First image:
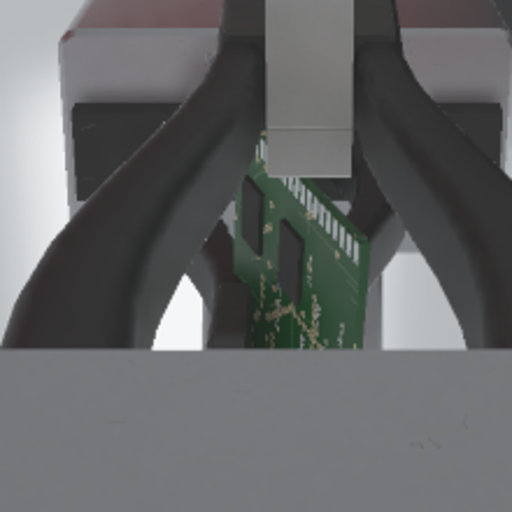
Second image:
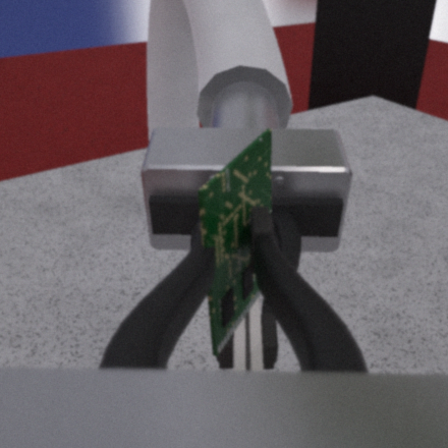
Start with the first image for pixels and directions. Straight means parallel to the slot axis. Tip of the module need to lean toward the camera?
No

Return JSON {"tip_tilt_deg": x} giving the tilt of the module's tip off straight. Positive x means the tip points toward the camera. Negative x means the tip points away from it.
{"tip_tilt_deg": 4}

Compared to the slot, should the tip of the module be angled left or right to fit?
Left.

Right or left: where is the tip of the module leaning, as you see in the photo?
right

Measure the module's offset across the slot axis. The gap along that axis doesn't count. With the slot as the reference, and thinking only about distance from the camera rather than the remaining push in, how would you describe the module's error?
Further from the camera than the target

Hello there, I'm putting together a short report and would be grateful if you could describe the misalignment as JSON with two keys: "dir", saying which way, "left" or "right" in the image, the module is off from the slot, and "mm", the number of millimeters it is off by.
{"dir": "left", "mm": 2}

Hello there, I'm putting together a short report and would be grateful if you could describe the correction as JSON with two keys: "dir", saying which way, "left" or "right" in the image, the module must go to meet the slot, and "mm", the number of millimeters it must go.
{"dir": "right", "mm": 2}
